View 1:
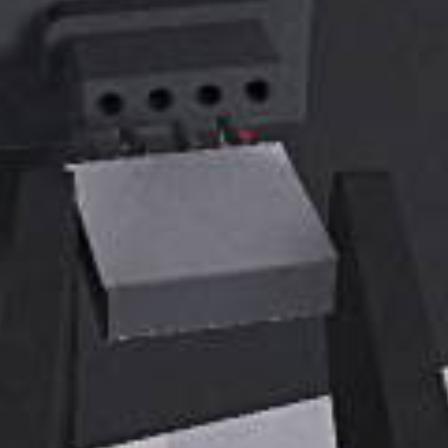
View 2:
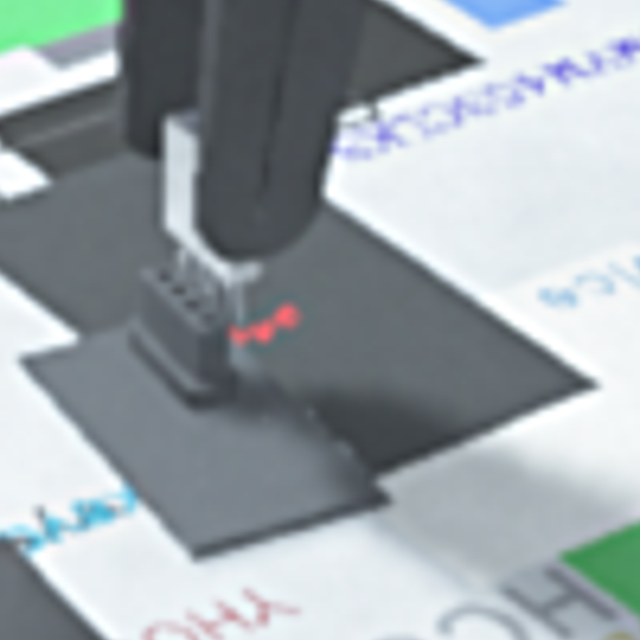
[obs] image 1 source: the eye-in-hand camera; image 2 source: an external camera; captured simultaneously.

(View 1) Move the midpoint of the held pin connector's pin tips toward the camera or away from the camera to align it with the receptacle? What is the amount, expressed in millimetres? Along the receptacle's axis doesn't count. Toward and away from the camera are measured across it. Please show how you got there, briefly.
View 1: tip at (153, 129), receptacle at (183, 99)
View 2: tip at (211, 300), receptacle at (185, 297)
Let g be the gap along the axis, d the offset away from view 1's camera, and s the offset to the right in view 1
s ≈ -4.0 mm
In view 1 it looks 1.7 mm out along the axis: 0.53 g + 0.85 d + 0.02 s = 1.7
In view 2 it looks -0.4 mm out along the axis: 0.85 g + 0.39 d + 0.36 s = -0.4
Solving: g = 0.4 mm, d = 1.9 mm
Final answer: 1.9 mm toward

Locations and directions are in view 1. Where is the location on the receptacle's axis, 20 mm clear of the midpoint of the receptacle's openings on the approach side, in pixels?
(226, 205)

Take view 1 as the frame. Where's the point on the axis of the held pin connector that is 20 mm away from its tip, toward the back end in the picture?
(196, 237)

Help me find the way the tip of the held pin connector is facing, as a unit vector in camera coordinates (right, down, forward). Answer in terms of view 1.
[-0.20, -0.56, 0.80]

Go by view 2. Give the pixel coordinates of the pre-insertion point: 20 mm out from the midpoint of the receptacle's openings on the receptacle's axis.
(188, 193)

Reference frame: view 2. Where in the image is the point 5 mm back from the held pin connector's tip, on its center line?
(211, 274)

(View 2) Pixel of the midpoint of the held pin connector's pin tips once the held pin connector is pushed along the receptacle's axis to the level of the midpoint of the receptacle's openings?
(210, 302)

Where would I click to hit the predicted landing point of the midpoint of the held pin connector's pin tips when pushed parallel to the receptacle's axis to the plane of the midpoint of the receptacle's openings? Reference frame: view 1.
(152, 128)
